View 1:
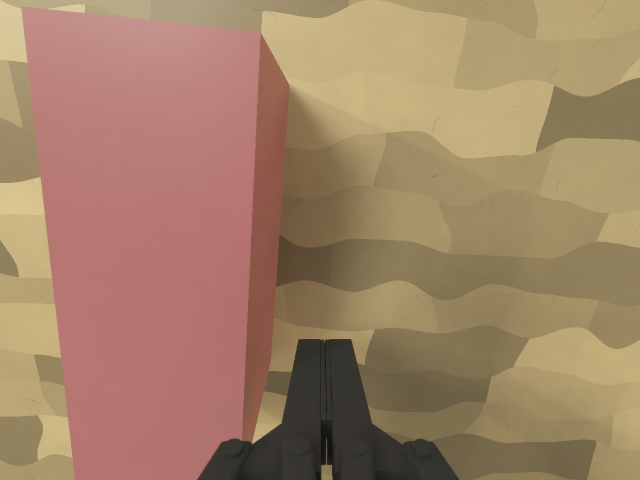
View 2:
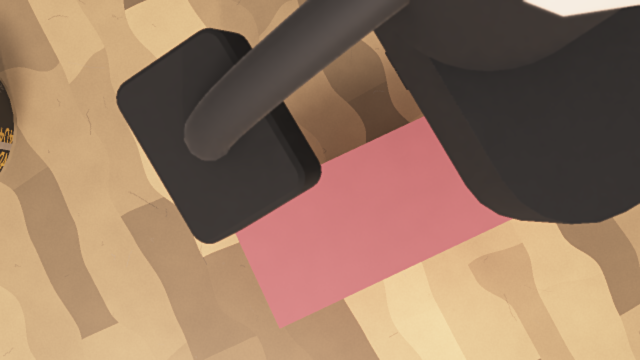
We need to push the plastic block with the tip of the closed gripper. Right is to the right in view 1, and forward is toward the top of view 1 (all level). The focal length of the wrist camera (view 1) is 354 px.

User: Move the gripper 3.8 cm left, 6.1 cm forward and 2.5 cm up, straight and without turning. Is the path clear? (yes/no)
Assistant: no

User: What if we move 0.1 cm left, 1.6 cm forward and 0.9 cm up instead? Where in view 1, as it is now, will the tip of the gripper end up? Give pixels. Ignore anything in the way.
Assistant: [321, 330]

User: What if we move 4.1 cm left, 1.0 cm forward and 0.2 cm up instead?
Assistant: [209, 338]

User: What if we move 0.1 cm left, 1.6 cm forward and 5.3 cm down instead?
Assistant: [320, 268]
